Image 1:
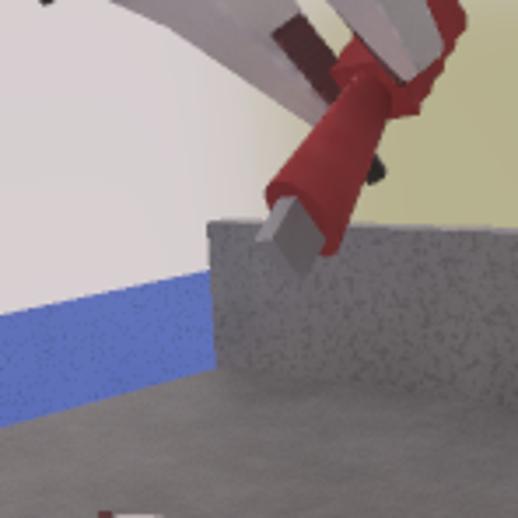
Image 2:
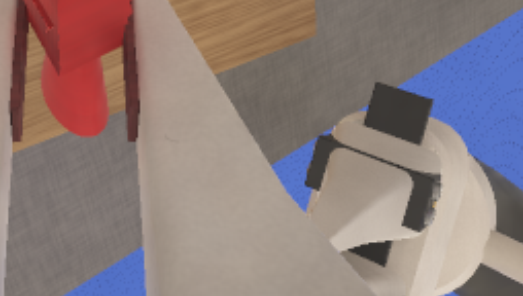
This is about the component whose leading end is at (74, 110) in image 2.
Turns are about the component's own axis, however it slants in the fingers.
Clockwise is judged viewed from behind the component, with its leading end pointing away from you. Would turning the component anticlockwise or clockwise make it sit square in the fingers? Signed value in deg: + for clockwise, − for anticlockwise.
28.0
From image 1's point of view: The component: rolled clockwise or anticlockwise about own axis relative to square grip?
clockwise
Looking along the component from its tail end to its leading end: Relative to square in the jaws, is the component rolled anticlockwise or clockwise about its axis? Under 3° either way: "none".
anticlockwise
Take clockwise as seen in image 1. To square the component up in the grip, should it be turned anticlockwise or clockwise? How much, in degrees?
28.0° anticlockwise
